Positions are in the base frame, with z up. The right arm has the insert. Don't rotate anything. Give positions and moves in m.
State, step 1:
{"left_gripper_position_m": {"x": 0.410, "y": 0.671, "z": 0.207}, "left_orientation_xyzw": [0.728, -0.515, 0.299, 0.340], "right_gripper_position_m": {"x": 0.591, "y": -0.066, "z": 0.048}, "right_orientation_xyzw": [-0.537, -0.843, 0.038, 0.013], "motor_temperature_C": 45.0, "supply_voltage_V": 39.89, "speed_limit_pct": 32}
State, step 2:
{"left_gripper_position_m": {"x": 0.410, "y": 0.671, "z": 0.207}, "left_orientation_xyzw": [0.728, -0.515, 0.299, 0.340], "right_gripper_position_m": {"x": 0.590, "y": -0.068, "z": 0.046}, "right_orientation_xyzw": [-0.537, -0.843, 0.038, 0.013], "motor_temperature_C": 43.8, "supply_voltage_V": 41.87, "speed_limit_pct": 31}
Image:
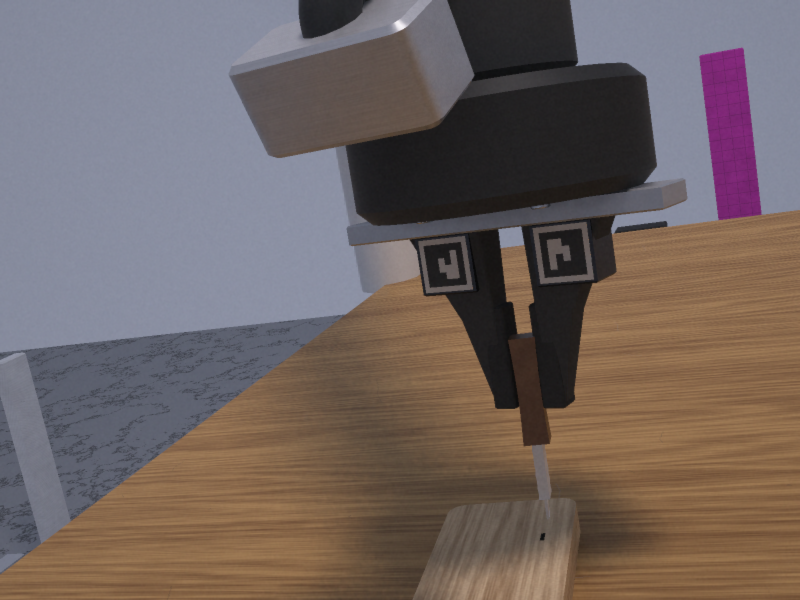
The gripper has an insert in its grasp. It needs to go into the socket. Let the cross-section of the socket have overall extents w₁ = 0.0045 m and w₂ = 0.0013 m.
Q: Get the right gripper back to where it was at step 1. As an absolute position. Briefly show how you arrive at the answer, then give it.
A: Now at {"x": 0.590, "y": -0.068, "z": 0.046}
Move by {"x": 0.001, "y": 0.002, "z": 0.002}
x: 0.590 + 0.001 = 0.591
y: -0.068 + 0.002 = -0.066
z: 0.046 + 0.002 = 0.048
Final answer: {"x": 0.591, "y": -0.066, "z": 0.048}
